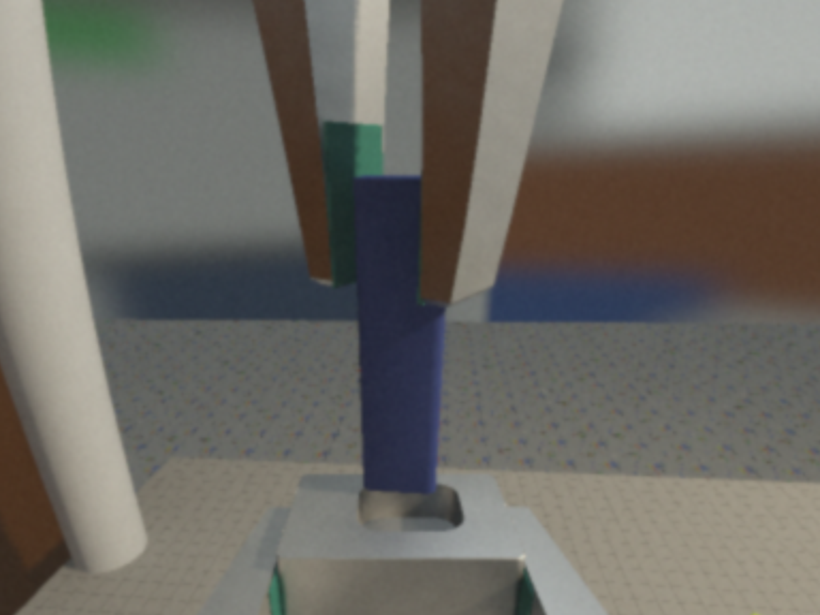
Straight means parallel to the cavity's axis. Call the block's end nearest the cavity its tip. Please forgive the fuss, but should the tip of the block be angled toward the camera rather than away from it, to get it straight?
Yes
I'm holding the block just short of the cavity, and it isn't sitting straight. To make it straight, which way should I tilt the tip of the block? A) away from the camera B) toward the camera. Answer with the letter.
B
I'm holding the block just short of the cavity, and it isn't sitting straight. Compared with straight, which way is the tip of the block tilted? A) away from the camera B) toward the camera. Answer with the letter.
A
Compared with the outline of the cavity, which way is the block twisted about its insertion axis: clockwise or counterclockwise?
It's twisted clockwise.
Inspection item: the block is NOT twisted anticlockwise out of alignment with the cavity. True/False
True
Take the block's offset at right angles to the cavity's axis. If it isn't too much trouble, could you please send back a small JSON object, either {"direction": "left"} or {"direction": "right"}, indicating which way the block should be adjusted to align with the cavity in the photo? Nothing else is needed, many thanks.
{"direction": "right"}
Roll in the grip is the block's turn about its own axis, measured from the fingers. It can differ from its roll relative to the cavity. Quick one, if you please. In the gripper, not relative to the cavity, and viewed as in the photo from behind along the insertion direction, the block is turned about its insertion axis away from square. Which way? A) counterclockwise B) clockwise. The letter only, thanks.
A
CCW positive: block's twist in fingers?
+31.5°
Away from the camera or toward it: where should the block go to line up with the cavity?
Toward it
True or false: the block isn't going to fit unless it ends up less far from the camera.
True
